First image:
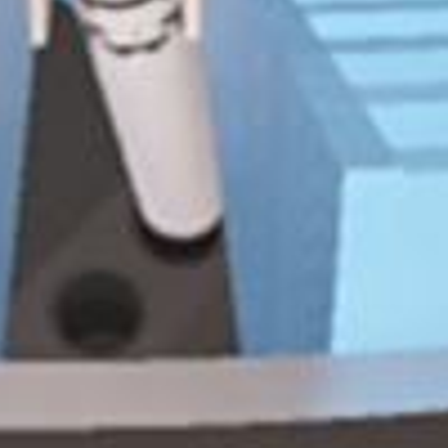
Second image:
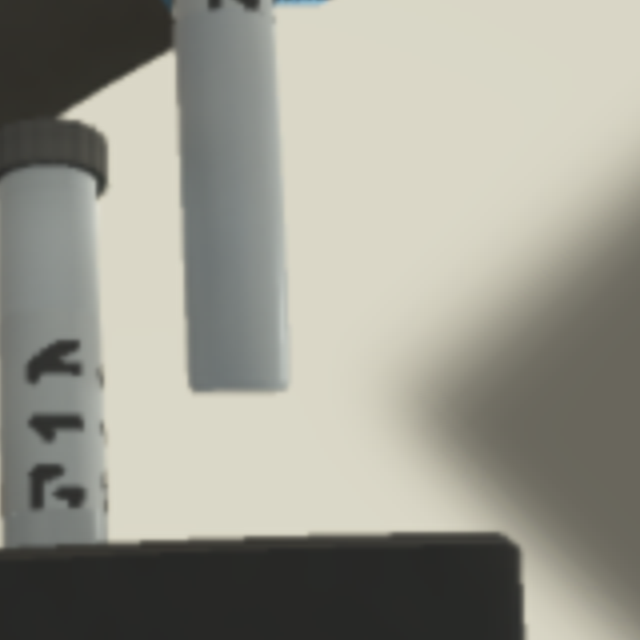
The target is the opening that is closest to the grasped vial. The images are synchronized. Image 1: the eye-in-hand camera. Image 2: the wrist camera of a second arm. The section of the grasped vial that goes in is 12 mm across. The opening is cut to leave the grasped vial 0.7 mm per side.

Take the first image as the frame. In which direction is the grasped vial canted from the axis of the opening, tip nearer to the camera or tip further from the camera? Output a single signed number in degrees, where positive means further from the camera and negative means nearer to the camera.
-6
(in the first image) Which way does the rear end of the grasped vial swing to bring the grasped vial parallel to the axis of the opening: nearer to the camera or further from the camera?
nearer
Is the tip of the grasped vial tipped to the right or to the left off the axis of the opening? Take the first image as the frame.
right
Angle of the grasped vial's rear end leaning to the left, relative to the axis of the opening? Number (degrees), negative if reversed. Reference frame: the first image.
10
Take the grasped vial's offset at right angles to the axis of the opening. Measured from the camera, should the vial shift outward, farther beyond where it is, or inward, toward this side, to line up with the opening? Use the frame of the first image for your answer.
Outward
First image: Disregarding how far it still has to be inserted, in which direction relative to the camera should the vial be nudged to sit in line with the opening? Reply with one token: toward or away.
away
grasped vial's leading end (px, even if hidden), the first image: (185, 199)
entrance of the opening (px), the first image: (180, 220)
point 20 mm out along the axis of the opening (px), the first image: (185, 173)
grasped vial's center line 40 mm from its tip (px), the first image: (143, 40)
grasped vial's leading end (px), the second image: (239, 392)
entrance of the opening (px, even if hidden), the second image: (224, 549)
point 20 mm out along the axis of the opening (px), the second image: (216, 377)
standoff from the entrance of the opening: 18.8 mm
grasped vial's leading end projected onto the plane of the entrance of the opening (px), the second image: (247, 551)
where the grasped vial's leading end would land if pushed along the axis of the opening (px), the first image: (180, 241)
